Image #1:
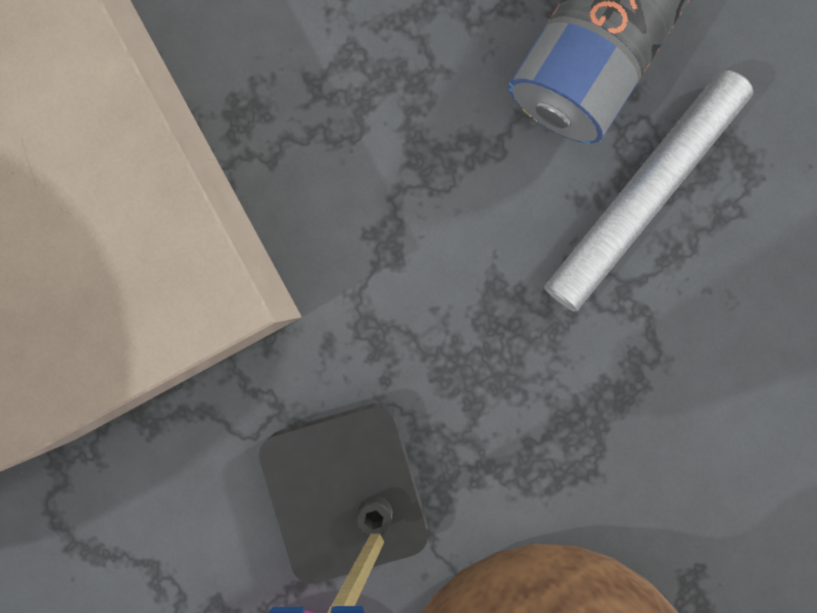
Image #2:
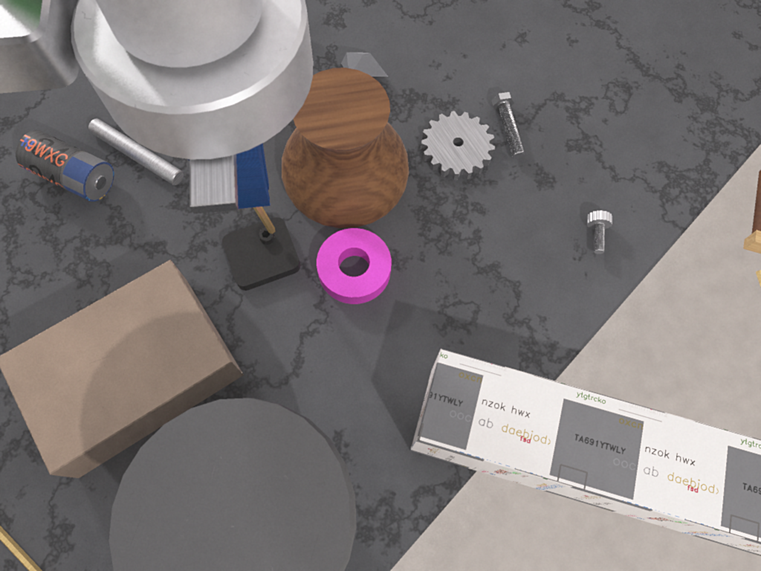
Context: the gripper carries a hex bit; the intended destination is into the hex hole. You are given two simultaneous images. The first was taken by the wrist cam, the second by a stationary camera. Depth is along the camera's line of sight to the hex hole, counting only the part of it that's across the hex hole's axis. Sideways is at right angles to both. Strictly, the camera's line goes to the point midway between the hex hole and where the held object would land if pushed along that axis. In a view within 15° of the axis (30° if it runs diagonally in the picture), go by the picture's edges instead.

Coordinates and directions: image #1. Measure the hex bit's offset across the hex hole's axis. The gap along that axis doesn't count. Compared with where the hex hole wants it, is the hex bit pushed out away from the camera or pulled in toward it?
Pushed out
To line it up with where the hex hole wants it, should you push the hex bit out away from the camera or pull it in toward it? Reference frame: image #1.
Pull in
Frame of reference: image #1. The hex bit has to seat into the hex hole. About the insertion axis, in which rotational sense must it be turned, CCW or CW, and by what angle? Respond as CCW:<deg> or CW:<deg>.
CCW:15.4
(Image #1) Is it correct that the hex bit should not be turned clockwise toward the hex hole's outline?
Yes
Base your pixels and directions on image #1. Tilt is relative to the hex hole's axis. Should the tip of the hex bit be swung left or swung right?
It should be swung left.
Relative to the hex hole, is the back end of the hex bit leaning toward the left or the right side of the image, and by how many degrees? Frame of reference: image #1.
Toward the left side, 5.9 degrees
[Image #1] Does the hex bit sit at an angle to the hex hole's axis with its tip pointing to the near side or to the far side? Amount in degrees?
far side, 2.6°
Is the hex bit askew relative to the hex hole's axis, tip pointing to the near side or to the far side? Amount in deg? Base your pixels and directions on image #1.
far side, 2.6°
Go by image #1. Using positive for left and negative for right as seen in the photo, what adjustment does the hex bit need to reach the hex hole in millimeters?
+1 mm
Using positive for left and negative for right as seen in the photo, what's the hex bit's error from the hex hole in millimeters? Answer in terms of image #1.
-1 mm
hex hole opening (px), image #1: (373,520)
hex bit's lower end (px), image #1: (375,541)
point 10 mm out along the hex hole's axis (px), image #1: (370,535)
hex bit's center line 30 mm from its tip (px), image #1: (350,590)
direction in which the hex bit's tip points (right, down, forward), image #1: [0.11, 0.04, 0.99]
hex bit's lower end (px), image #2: (272,230)
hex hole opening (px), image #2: (265,234)
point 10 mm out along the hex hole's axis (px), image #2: (263,226)
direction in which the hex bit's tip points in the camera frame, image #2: [0.04, 0.25, 0.97]
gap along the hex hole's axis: 3 mm
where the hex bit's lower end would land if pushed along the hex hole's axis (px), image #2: (272,232)
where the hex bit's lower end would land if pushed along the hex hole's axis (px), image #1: (376,536)
